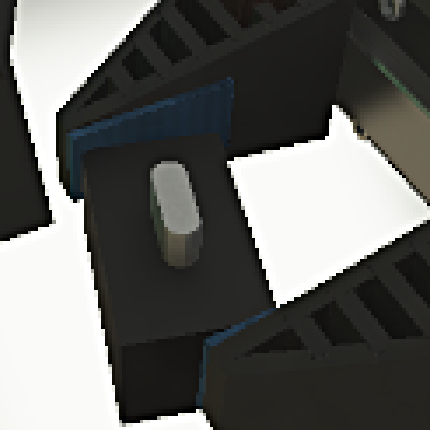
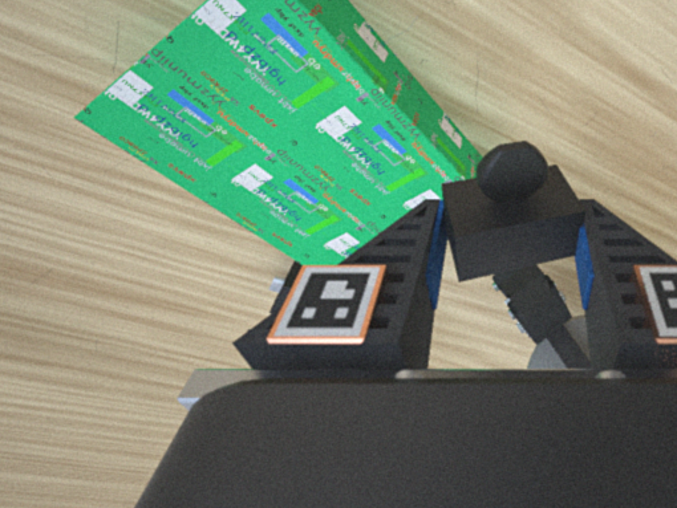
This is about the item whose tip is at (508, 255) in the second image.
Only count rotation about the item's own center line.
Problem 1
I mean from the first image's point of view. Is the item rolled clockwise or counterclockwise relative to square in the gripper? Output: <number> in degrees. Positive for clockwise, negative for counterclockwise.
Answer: 17.0
